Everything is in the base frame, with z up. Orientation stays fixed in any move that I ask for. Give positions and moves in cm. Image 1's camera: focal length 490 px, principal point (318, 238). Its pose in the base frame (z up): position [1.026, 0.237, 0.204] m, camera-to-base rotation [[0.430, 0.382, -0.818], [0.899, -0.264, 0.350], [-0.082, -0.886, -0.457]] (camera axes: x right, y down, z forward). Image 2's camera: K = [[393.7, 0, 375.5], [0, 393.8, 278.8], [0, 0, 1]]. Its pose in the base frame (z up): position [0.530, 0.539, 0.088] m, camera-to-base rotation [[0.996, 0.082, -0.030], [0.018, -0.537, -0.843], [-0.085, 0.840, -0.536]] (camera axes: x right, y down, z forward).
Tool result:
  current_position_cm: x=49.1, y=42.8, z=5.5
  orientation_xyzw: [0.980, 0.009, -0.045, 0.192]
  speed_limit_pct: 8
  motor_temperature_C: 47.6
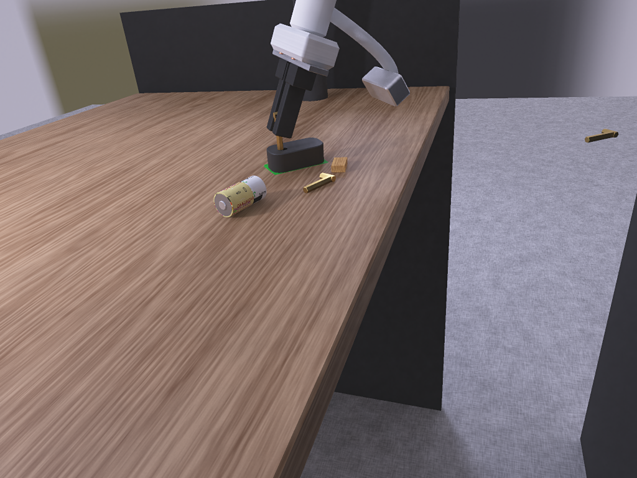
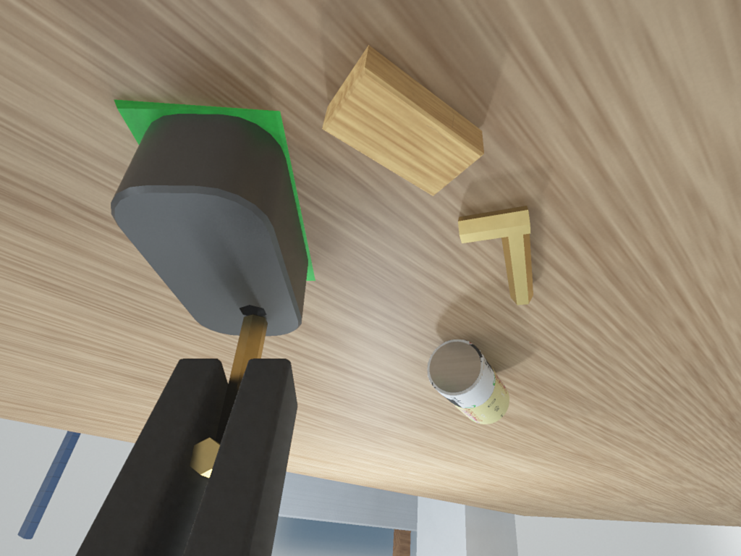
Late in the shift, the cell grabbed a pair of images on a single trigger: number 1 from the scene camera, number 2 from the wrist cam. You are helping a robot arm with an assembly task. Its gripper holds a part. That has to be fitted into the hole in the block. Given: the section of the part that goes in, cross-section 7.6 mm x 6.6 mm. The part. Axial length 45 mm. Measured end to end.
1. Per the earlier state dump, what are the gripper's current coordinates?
x=49.1, y=42.8, z=5.5
